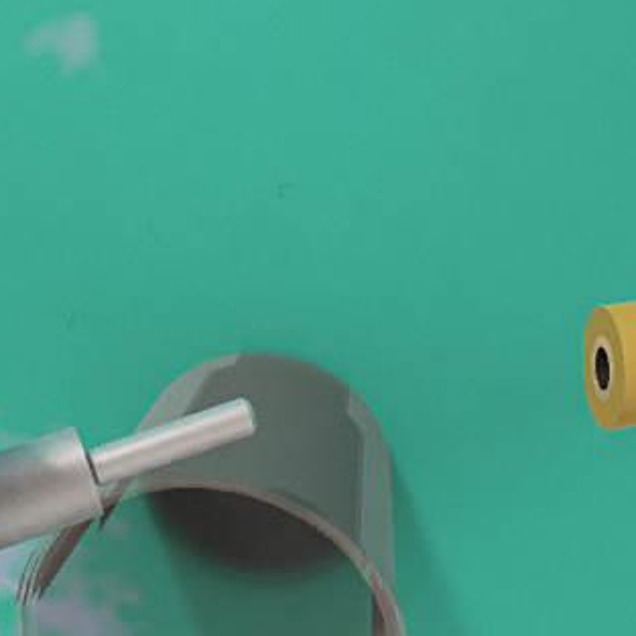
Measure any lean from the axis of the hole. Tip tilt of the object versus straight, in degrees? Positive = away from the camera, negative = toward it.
+11.8°
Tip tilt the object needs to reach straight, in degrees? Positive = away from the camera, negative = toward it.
-11.8°
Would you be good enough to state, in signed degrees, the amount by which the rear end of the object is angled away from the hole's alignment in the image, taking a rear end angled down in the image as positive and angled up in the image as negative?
+11.3°
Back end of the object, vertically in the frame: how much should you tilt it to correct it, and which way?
11.3°, up
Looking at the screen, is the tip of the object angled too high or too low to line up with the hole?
Too high
